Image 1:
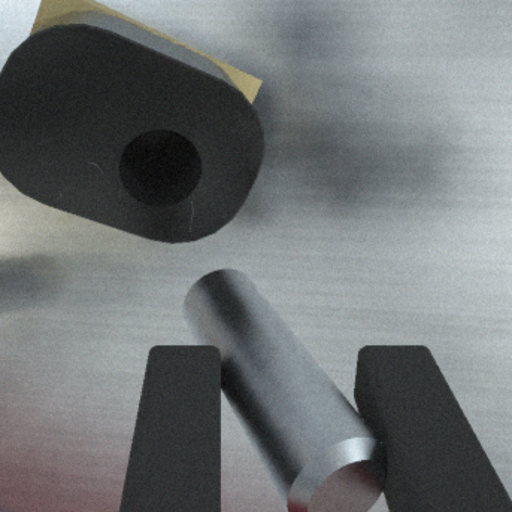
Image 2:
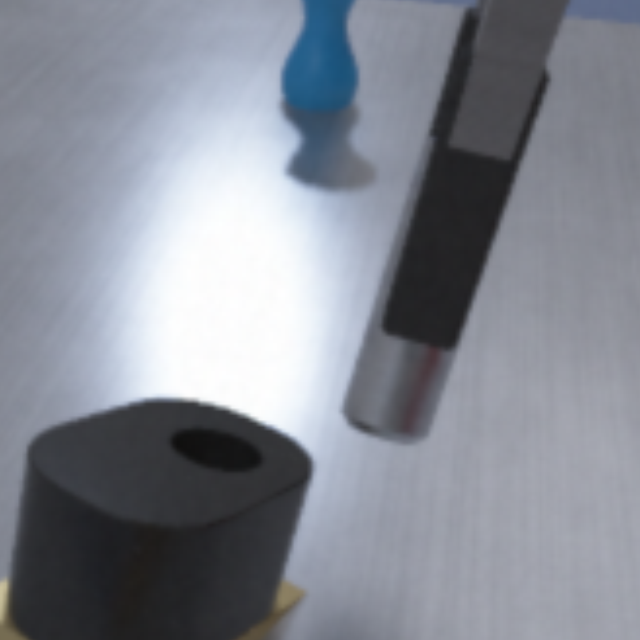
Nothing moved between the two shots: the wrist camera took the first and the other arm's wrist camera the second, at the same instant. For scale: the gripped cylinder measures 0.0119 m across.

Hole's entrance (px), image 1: (160, 169)
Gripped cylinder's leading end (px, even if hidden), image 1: (216, 298)
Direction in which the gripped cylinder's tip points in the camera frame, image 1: [-0.36, -0.38, 0.85]
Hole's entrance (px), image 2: (216, 449)
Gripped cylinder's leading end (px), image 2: (380, 433)
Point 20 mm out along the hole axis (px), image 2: (252, 299)
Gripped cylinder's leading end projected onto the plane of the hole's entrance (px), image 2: (369, 467)
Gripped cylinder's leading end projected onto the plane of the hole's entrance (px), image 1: (212, 281)

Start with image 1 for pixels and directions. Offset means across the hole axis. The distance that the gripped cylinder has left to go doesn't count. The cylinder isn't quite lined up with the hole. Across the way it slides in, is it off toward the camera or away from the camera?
away

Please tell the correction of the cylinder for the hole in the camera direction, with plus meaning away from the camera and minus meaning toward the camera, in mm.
-21 mm

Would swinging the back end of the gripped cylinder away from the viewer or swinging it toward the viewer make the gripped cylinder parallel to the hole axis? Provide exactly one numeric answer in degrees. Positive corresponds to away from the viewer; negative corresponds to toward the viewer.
-3

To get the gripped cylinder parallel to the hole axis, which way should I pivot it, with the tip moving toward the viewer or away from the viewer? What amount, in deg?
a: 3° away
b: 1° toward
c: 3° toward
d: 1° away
a

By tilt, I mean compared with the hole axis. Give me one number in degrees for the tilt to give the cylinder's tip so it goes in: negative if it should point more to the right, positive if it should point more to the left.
-12°

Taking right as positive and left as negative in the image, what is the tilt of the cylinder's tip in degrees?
-12°

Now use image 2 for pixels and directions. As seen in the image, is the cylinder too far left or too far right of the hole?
Too far right

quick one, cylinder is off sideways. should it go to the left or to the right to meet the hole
to the left
